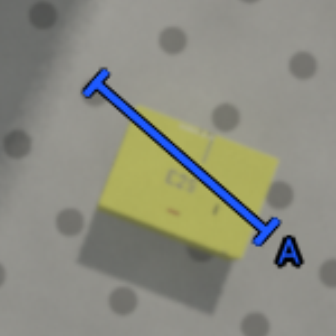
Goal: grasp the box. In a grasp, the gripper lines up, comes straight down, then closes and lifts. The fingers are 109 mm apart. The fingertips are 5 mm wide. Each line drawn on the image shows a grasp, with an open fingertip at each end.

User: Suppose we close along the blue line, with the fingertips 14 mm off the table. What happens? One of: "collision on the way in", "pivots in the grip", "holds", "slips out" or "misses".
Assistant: holds
